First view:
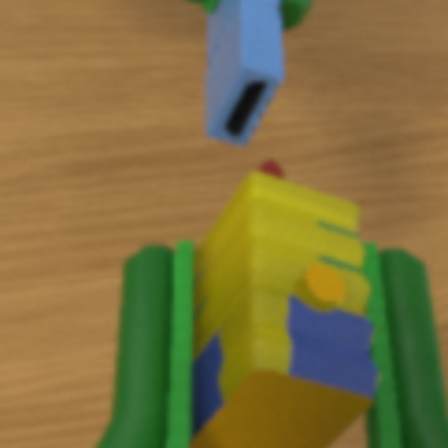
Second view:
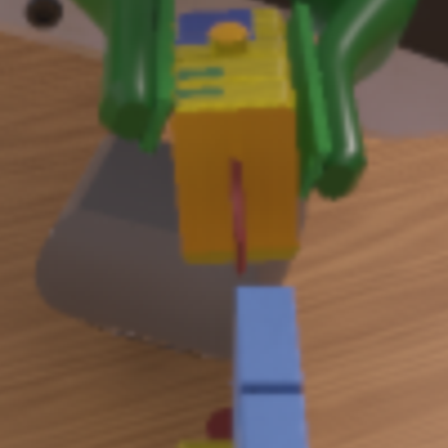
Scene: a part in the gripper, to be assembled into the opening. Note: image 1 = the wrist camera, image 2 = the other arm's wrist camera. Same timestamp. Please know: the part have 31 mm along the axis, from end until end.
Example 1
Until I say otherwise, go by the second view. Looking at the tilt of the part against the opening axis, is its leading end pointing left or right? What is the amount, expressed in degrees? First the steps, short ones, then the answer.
Leading end at x=240, y=258
30 mm back along its center line: x=231, y=80
If it were straight, that would be at x=230, y=79
The difference has a component of 0.1 px left
At about 9.62 px/mm, that's 0.1 / 9.62 = 0.0 mm
Its tail end leans asin(0.0 / 30) = 0° that way
So: 0°
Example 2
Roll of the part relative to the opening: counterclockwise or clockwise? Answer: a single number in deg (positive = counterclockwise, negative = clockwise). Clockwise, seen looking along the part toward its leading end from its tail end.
-4
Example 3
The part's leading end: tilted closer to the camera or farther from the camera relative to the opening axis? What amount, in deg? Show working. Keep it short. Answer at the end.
Leading end at x=240, y=258
30 mm back along its center line: x=231, y=80
If it were straight, that would be at x=230, y=79
The difference has a component of 1.5 px farther from the camera
At about 8.2 px/mm, that's 1.5 / 8.2 = 0.2 mm
Its tail end leans asin(0.2 / 30) = 0° that way
So: 0°
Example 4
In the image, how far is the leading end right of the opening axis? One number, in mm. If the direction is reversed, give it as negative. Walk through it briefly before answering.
Leading end at x=240, y=258, opening at x=261, y=334
Gap along the axis ≈ 9.4 mm
Pushed straight in, it lands at x=244, y=329
Its miss has a component of 16.5 px left
Scale that way ≈ 12.21 px/mm
Offset = 16.5 / 12.21 = 1.4 mm
So: -1.4
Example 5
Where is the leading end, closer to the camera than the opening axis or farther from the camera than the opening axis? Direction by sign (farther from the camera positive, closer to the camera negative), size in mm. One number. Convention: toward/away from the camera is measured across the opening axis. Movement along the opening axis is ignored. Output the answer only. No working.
-0.6
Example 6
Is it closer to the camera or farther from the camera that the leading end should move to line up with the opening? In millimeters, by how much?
Farther, 0.6 mm
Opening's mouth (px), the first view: x=244, y=108
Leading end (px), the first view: x=261, y=171
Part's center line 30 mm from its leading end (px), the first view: x=269, y=429
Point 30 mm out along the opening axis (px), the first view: x=249, y=337
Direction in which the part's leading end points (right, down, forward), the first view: [0.01, -0.62, 0.78]
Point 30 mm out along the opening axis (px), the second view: x=247, y=132
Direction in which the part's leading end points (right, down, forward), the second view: [0.00, 0.64, -0.77]
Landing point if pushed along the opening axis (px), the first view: x=258, y=108
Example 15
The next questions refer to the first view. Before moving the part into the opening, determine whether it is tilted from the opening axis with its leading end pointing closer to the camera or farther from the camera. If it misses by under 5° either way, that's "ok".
ok
